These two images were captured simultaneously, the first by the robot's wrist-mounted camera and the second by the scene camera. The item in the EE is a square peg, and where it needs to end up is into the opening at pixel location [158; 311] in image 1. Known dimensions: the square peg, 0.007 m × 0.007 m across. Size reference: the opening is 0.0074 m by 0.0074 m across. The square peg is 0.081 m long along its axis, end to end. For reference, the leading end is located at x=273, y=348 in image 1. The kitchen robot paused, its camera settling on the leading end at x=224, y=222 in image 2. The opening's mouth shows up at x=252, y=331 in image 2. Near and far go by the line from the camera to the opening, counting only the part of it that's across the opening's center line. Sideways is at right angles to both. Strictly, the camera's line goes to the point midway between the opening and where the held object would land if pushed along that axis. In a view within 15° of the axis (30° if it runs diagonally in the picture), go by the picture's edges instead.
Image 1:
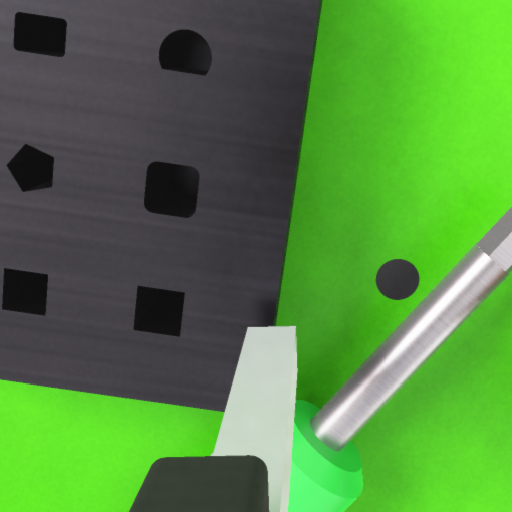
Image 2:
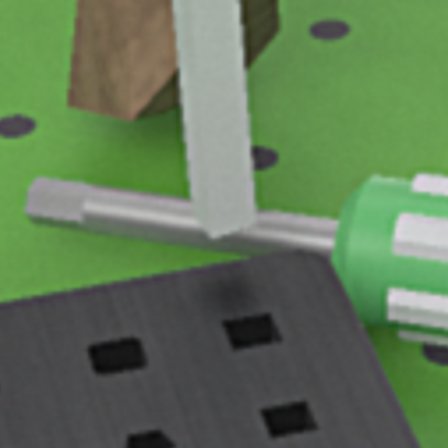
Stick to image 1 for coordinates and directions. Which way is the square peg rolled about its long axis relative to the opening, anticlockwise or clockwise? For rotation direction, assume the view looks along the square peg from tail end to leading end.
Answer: anticlockwise
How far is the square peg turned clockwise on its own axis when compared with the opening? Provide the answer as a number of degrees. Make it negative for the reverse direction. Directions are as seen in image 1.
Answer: -10
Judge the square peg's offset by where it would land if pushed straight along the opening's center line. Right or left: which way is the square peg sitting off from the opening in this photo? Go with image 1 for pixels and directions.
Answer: right
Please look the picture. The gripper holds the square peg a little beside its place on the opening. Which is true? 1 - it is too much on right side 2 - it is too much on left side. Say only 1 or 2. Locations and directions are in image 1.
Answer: 1
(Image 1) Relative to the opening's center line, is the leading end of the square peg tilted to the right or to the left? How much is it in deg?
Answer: 0°
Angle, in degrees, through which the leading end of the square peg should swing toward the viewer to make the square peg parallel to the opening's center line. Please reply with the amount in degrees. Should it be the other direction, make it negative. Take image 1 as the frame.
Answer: 1
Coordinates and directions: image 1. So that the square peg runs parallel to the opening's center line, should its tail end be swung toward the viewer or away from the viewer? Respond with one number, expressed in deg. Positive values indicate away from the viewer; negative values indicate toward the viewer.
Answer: 1
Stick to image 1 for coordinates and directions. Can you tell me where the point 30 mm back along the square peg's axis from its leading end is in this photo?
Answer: x=256, y=448
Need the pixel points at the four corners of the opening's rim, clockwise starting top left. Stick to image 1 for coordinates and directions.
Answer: x=137, y=285, x=184, y=292, x=179, y=337, x=132, y=330
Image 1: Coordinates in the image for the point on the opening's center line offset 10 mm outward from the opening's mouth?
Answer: x=142, y=334
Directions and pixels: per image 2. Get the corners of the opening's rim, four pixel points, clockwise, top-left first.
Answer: x=220, y=321, x=270, y=312, x=283, y=341, x=232, y=351
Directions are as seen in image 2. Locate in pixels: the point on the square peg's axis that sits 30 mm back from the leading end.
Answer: x=209, y=41
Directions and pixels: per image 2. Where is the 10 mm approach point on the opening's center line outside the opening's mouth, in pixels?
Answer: x=248, y=272
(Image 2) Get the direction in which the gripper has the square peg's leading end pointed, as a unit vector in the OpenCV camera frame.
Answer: [0.08, 0.82, 0.56]
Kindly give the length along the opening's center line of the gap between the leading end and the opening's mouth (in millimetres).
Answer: 6.3 mm
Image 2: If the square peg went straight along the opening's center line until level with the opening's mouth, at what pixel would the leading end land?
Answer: x=227, y=258
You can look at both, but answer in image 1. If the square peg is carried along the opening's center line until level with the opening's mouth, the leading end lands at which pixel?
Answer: x=275, y=333
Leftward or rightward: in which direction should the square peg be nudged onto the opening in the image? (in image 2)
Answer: Rightward
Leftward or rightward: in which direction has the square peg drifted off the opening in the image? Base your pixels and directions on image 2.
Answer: Leftward
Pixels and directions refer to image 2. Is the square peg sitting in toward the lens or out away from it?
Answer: out
